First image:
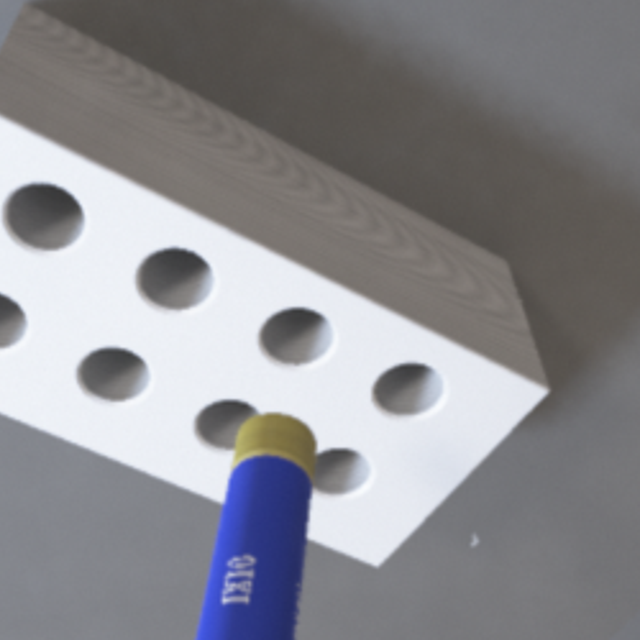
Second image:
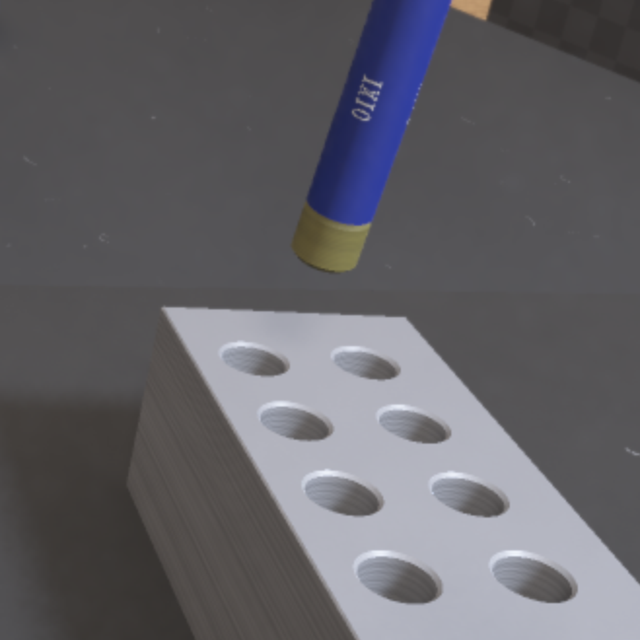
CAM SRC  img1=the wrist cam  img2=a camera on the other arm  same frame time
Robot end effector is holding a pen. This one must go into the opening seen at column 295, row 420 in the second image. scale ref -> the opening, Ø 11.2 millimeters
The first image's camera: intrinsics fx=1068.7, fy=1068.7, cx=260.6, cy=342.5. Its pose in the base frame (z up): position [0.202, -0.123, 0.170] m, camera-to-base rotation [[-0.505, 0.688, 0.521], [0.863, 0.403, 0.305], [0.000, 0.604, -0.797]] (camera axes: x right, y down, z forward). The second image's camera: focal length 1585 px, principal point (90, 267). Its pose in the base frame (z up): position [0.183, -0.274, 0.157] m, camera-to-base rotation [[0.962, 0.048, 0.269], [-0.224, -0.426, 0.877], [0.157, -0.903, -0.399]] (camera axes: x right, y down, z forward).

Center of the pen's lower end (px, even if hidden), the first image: (277, 437)
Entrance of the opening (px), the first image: (297, 339)
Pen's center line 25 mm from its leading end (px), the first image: (253, 593)
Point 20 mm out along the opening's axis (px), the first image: (301, 425)
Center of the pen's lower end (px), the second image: (321, 258)
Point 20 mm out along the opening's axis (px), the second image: (322, 309)
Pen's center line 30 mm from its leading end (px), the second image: (386, 74)
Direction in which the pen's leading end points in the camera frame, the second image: [-0.23, 0.85, 0.47]
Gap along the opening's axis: 31.9 mm
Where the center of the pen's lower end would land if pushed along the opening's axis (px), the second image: (277, 444)
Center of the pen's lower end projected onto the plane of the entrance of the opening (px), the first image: (275, 293)
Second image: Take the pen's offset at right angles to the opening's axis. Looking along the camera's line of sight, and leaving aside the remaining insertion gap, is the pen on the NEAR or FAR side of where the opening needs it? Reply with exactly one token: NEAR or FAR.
NEAR
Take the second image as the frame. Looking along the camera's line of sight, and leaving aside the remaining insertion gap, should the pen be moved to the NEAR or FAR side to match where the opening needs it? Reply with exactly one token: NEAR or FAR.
FAR
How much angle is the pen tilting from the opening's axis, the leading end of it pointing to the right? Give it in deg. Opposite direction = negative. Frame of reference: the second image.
-5
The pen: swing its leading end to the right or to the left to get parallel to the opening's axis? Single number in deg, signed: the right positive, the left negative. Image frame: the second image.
5
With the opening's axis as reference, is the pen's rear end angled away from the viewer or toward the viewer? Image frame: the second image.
Toward
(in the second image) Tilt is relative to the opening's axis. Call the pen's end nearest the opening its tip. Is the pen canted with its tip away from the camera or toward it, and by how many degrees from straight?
Tip away from the camera, 4°
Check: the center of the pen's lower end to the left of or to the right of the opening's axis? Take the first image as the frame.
Left
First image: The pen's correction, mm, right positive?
3.2 mm
